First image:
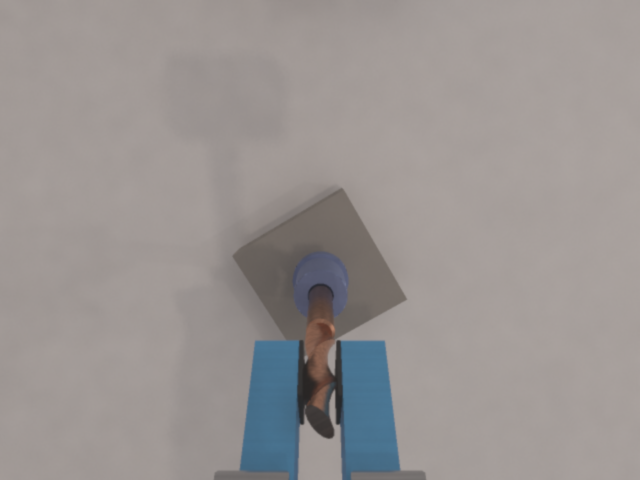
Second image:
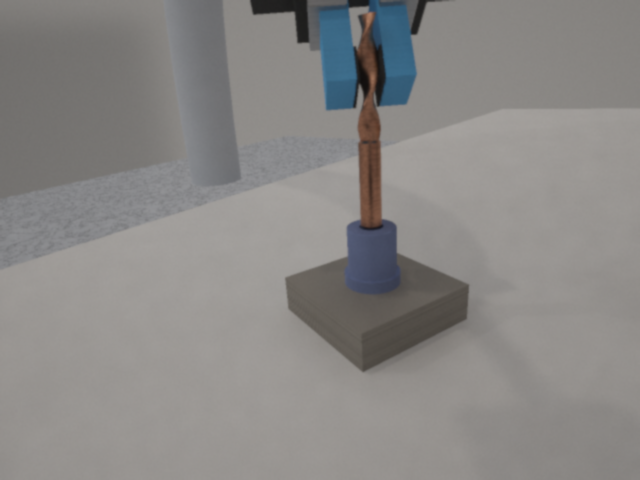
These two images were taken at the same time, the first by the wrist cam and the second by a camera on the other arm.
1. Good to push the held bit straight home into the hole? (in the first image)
Yes. It's lined up and straight, so push it straight in.
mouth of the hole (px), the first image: [320, 295]
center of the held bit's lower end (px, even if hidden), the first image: [320, 296]
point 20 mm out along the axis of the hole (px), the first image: [320, 311]
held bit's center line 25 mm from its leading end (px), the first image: [320, 316]
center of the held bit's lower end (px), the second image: [371, 225]
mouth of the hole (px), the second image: [371, 226]
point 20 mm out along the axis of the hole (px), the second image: [370, 186]
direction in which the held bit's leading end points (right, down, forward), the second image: [0.07, 0.93, 0.36]
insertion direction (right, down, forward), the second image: [0.07, 0.93, 0.37]
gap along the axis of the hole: 0.0002 m
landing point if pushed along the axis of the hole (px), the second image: [371, 226]
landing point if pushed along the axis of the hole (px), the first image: [320, 296]
